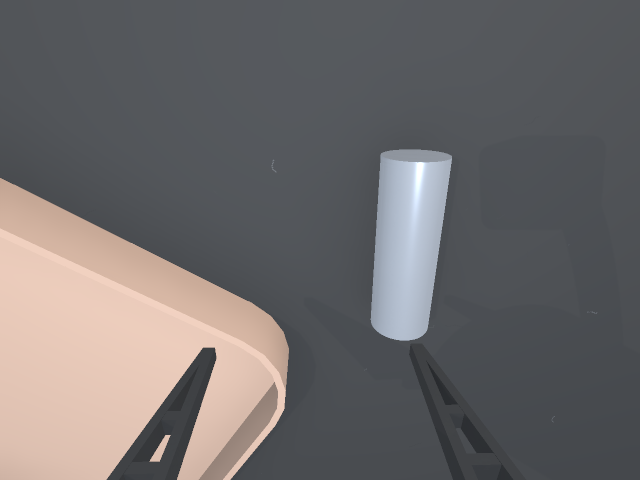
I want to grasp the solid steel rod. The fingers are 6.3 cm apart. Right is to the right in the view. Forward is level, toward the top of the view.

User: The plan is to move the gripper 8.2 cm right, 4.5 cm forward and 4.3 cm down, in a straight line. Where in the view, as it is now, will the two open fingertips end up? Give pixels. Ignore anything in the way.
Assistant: (442, 179) and (602, 178)

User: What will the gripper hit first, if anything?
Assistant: The solid steel rod
